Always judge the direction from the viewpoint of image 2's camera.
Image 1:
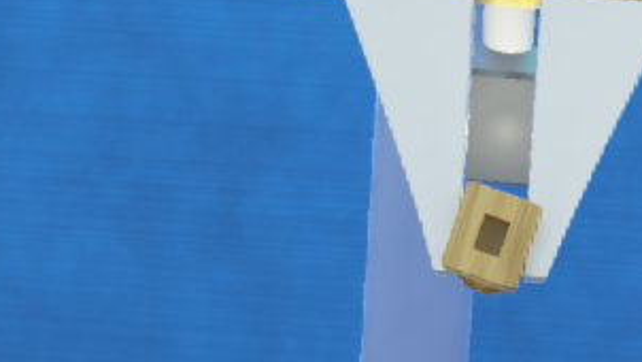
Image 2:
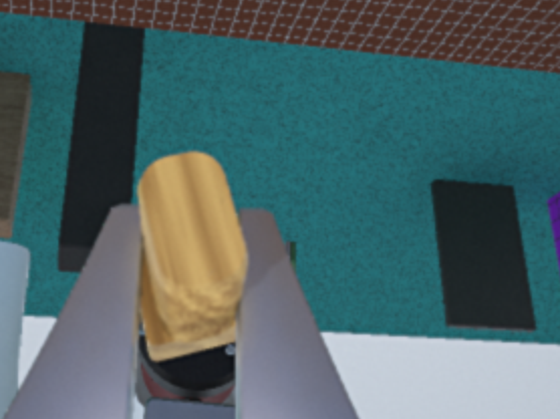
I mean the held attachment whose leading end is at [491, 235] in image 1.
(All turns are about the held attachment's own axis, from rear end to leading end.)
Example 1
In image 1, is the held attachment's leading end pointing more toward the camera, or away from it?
Toward
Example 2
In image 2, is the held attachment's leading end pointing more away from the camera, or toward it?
Away
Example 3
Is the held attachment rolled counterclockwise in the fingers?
Yes
